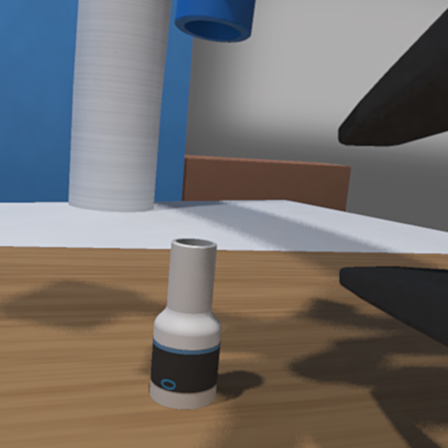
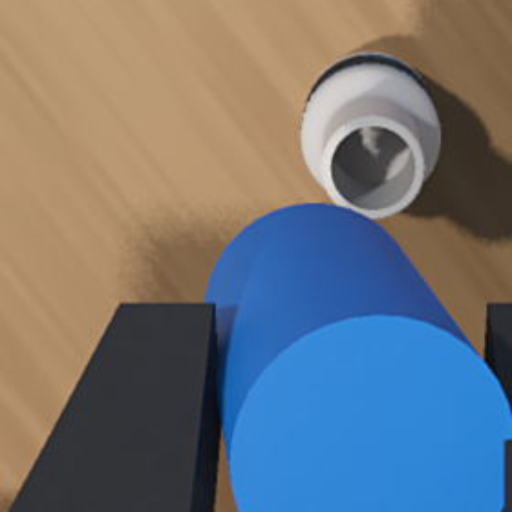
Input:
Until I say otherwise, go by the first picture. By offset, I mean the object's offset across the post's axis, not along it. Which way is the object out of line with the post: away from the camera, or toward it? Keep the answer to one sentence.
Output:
It is out of line toward the camera.

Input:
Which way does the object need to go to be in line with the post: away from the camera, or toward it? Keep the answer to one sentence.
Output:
It needs to go away from the camera.

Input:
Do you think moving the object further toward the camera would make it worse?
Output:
Yes

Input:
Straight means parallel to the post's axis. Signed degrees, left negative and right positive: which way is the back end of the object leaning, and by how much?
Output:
+3.0°

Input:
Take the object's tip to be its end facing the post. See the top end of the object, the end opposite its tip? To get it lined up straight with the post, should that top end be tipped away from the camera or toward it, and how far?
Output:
Toward the camera, 7.3 degrees.
